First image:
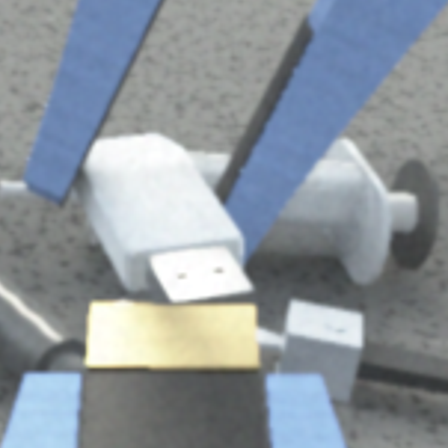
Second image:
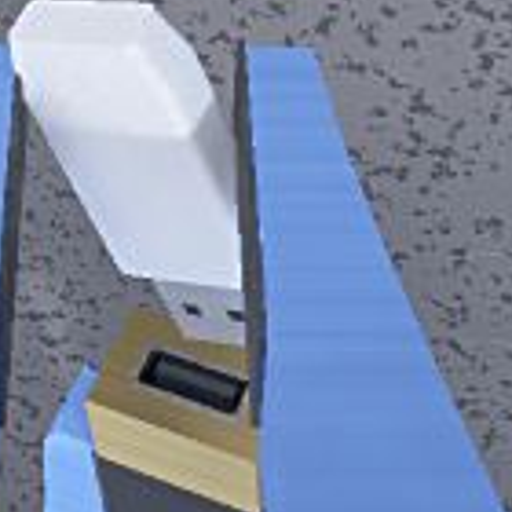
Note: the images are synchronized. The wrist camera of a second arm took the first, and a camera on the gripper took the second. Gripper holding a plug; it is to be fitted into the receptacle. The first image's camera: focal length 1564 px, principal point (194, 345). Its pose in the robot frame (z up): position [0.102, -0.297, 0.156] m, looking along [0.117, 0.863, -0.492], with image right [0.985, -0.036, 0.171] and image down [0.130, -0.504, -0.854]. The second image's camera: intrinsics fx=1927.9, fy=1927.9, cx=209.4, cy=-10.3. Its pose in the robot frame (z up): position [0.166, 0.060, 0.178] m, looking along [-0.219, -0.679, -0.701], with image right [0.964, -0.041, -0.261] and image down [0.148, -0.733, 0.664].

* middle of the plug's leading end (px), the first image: (212, 308)
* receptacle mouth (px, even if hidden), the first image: (172, 346)
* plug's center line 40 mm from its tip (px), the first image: (130, 173)
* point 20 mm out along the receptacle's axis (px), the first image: (172, 263)
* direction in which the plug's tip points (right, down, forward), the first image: [0.31, 0.55, -0.77]
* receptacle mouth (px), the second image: (192, 381)
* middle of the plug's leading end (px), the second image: (239, 328)
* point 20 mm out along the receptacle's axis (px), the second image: (179, 285)
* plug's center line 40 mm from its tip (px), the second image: (106, 71)
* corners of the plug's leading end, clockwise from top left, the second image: (199, 306), (295, 318), (280, 352), (183, 338)
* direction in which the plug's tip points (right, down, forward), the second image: [0.33, 0.72, 0.61]
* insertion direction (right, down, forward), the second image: [0.06, 0.66, 0.75]
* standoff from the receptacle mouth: 11.6 mm
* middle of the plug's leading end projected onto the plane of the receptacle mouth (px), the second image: (244, 383)
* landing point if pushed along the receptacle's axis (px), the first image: (214, 359)
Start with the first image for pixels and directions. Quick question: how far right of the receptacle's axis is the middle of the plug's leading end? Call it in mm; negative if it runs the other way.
5.5
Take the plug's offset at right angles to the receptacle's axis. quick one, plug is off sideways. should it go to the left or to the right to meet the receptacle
to the left
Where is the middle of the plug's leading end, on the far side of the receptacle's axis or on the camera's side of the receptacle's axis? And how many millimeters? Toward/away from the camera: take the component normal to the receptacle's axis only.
far side, 2.2 mm
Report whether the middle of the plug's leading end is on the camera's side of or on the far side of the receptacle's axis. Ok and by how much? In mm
far side, 2.2 mm
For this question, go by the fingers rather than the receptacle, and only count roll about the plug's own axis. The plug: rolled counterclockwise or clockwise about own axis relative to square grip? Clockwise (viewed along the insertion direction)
clockwise
